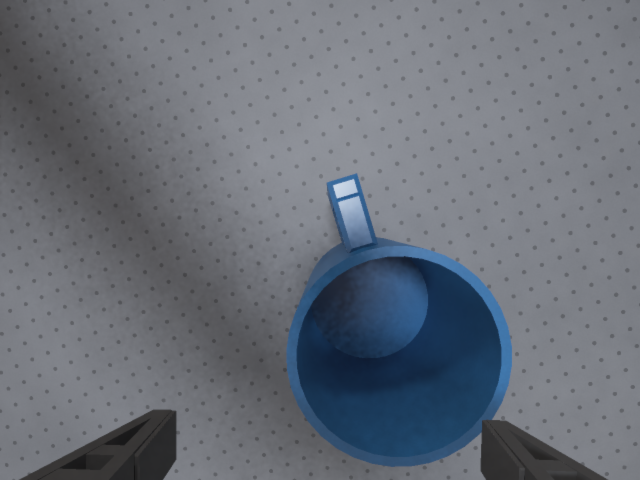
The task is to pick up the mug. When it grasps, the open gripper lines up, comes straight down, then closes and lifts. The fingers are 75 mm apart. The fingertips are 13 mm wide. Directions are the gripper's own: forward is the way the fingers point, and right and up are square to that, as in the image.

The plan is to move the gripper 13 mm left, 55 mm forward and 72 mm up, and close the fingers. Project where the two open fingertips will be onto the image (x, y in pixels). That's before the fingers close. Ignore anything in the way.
[204, 173] and [393, 176]

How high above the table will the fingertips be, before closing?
74 mm

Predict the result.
A finger catches its edge, and pushes it aside.

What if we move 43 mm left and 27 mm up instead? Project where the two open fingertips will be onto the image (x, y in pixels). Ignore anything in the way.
[6, 325] and [305, 332]
